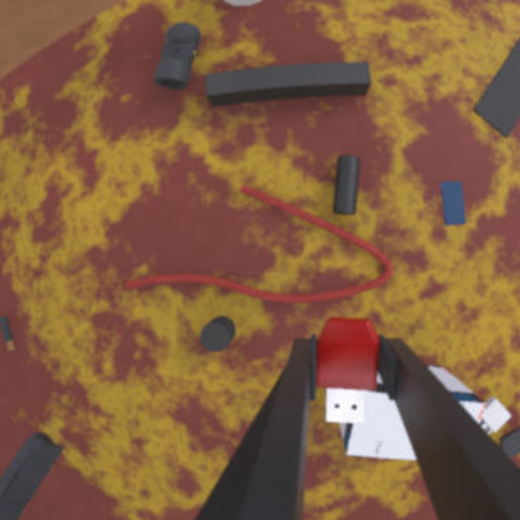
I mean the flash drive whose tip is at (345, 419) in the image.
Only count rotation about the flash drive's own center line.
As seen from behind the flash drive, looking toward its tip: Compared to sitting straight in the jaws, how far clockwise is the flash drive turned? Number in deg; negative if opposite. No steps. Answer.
8
